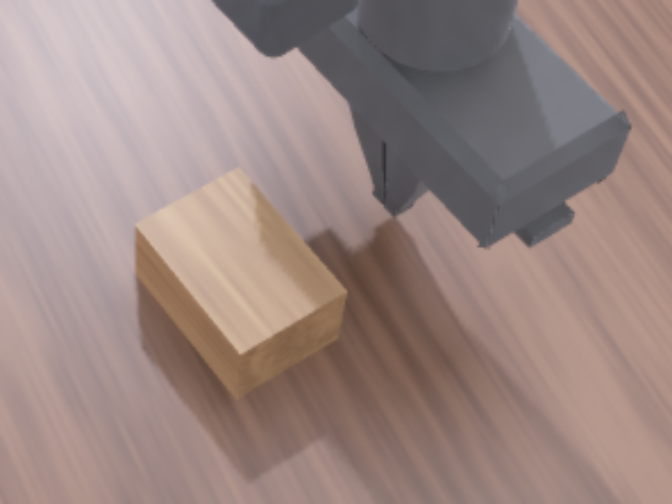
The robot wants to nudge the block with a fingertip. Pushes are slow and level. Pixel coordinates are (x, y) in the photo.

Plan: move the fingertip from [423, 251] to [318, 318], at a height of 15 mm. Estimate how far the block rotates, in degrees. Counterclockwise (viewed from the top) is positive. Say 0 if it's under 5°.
-16
